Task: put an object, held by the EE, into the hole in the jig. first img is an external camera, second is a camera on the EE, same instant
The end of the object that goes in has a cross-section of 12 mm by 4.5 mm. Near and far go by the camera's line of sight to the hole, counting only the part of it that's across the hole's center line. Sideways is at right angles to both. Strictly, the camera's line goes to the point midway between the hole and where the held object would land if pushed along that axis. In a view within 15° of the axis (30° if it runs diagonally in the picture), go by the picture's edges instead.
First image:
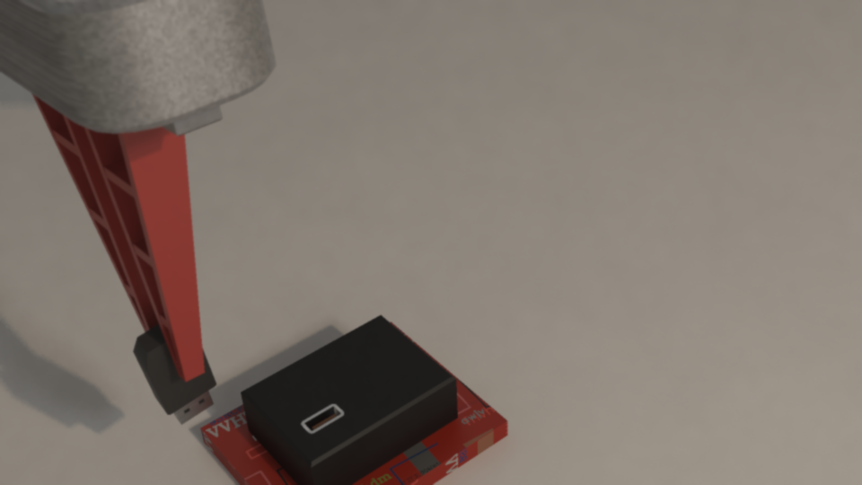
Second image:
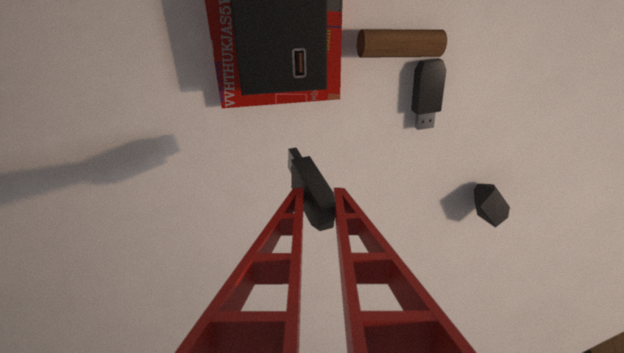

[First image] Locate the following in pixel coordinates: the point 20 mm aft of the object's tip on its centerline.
(180, 377)
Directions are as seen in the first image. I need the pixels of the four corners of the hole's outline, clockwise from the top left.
(303, 423), (333, 406), (341, 413), (311, 431)
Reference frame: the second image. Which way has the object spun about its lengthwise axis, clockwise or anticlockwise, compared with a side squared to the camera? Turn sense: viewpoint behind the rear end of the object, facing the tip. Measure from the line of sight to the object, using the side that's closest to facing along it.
Clockwise
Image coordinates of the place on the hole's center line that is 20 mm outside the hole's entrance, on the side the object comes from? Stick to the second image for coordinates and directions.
(305, 72)
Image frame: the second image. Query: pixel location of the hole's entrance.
(299, 63)
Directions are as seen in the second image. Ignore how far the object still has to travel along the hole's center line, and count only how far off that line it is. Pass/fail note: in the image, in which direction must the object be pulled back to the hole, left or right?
Right
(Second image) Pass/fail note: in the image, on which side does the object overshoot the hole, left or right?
Left
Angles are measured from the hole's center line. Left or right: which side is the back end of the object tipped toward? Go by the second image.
Right
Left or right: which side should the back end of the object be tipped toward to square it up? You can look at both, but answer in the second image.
Left
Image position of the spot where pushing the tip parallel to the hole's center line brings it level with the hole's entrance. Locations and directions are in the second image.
(286, 137)
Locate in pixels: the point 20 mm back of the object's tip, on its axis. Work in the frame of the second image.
(306, 181)
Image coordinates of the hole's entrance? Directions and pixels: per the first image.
(322, 418)
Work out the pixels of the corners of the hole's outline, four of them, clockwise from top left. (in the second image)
(294, 50), (303, 50), (304, 75), (295, 76)
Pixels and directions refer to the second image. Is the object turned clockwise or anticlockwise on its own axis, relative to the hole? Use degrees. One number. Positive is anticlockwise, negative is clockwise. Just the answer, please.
-1.7
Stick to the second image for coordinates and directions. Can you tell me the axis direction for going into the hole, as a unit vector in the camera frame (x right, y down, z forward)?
[-0.18, -0.50, 0.85]
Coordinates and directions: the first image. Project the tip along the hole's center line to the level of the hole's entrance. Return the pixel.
(207, 462)
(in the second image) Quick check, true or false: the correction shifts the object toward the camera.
True
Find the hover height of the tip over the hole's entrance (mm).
25
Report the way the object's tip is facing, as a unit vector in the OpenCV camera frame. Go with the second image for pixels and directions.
[-0.36, -0.60, 0.72]
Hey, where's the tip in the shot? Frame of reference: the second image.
(292, 157)
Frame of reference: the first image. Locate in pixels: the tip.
(194, 409)
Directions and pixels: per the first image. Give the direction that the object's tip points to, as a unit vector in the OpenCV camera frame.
[0.05, 0.61, 0.79]
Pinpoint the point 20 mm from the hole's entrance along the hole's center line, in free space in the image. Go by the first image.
(316, 377)
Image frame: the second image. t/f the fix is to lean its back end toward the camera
true
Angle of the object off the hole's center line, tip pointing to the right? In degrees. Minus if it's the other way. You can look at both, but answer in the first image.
+3.9
